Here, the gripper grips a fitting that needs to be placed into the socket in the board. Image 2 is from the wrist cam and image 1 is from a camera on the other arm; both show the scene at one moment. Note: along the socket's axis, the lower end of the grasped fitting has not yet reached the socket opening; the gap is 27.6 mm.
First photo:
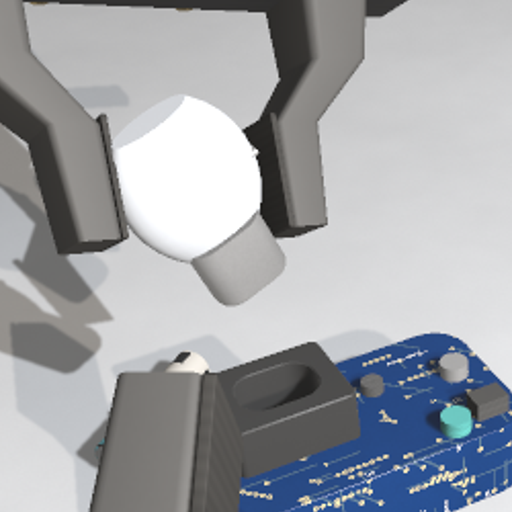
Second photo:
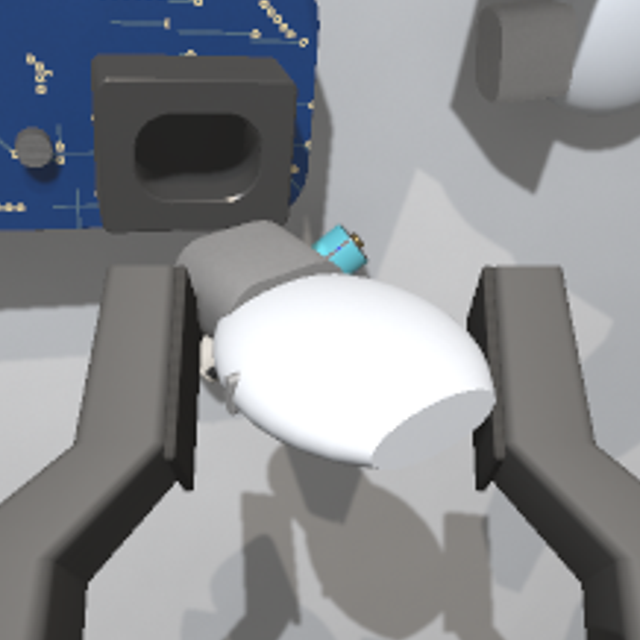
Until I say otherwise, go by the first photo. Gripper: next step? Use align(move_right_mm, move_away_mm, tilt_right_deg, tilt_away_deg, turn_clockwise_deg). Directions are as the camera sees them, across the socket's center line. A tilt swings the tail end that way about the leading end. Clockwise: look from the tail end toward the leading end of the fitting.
align(1.6, -5.5, 19, 7, 5)
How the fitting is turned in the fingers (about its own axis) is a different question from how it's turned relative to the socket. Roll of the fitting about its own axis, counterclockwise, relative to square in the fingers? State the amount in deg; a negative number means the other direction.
-0.6
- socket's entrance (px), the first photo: (276,385)
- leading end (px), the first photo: (250,277)
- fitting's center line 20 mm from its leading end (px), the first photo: (208,213)
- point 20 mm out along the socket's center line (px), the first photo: (264,317)
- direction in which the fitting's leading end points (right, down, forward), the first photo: [0.32, 0.56, 0.76]
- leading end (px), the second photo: (229,267)
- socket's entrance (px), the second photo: (199,158)
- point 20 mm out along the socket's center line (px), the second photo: (221,208)
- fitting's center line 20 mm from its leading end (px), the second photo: (308,329)
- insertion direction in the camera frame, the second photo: [-0.27, -0.53, 0.80]
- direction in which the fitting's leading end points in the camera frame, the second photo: [-0.58, -0.46, 0.67]
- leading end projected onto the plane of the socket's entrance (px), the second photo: (198,191)
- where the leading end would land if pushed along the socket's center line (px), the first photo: (267,373)
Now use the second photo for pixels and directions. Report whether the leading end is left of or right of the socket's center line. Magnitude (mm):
left, 2 mm
